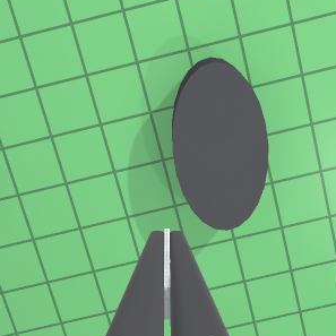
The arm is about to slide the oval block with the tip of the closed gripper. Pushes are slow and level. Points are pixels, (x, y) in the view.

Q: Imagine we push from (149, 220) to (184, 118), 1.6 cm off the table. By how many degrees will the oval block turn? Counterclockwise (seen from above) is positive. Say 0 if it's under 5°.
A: -17
